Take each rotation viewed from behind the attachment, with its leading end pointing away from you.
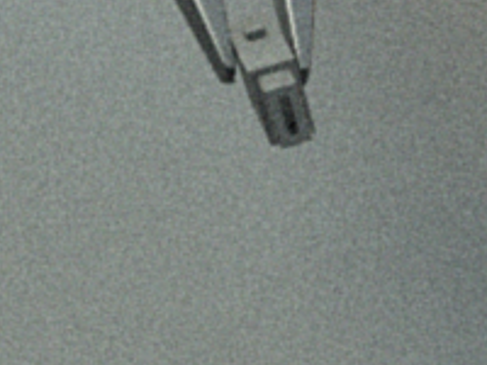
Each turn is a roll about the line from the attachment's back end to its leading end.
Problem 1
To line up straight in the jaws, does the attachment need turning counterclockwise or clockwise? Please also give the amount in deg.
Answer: Counterclockwise, 19°
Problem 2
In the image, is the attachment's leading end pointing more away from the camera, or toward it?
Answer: Toward
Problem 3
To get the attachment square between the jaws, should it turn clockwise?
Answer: No
